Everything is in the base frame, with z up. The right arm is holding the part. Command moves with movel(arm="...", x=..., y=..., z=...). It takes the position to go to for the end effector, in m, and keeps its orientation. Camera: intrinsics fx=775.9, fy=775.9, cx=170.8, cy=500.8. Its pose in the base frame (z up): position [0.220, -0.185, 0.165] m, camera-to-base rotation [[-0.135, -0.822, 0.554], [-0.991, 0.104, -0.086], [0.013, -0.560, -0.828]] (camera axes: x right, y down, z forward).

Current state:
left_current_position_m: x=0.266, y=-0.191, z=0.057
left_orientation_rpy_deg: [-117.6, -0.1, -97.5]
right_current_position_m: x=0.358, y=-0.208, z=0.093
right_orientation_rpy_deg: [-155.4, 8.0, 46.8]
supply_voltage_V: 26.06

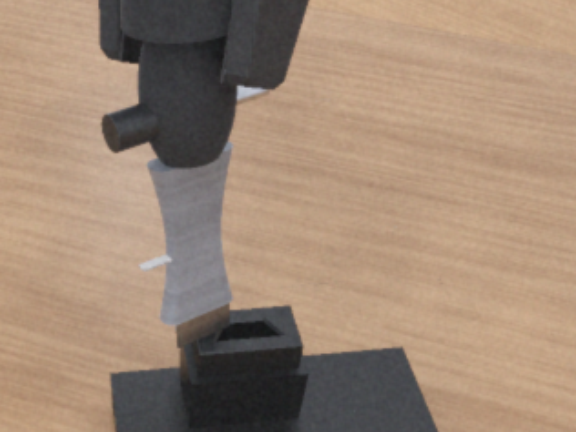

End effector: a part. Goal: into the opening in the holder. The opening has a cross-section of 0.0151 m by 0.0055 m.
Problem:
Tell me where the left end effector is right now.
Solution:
x=0.266, y=-0.191, z=0.057
